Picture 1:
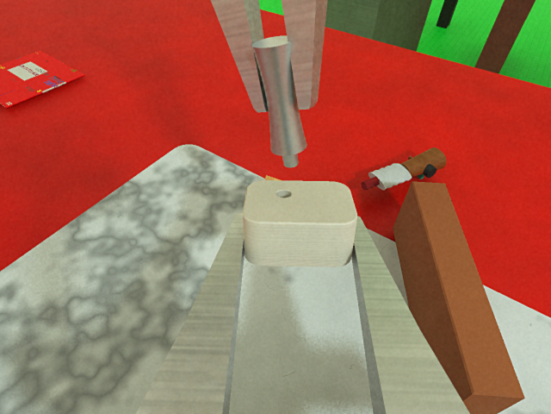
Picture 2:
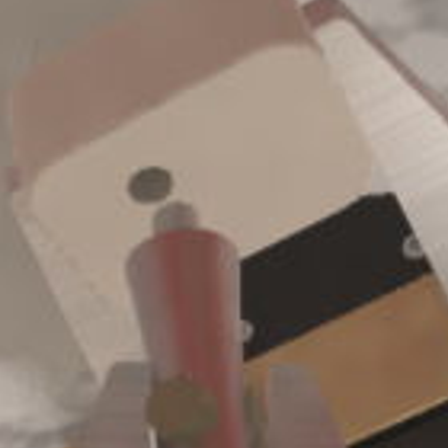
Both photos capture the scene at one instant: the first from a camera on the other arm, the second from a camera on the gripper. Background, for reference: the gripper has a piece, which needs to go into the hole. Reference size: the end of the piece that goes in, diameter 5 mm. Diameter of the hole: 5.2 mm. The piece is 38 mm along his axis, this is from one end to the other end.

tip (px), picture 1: (291, 163)
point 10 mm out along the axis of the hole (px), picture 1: (284, 166)
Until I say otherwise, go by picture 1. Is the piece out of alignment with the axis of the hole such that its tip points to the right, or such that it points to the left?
right
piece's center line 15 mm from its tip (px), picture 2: (191, 336)
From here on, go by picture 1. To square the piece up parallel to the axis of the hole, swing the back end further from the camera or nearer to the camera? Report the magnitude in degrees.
4° further
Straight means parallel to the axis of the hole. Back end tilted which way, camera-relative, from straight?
Toward the camera.
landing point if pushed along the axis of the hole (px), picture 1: (290, 189)
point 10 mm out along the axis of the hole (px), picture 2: (169, 247)
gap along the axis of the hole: 9 mm
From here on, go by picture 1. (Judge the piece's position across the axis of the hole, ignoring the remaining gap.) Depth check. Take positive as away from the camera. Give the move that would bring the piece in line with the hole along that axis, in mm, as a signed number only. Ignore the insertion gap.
-3
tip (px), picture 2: (175, 217)
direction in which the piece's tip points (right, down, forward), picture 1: [0.15, 0.79, 0.59]
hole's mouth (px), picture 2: (150, 186)
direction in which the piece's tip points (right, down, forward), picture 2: [-0.06, -0.81, 0.59]
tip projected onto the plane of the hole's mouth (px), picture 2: (156, 159)
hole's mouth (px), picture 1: (283, 193)
